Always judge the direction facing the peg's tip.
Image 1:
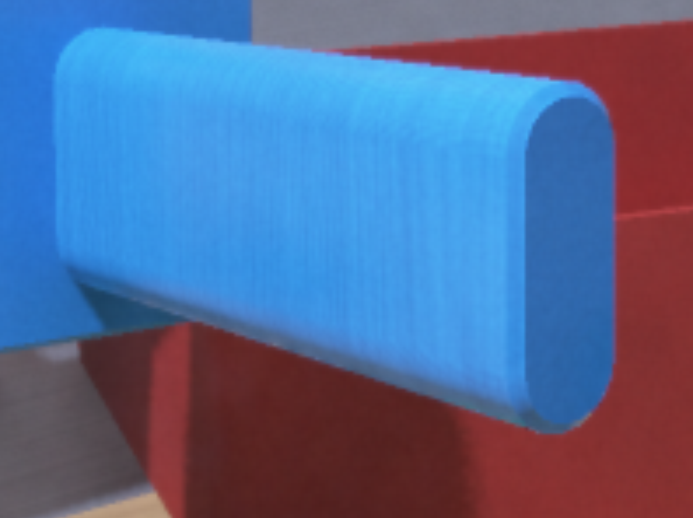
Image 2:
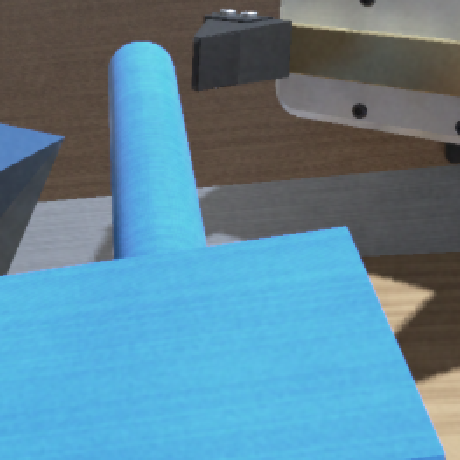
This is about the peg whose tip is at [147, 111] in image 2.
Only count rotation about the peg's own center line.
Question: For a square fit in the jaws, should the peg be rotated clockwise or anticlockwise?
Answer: anticlockwise
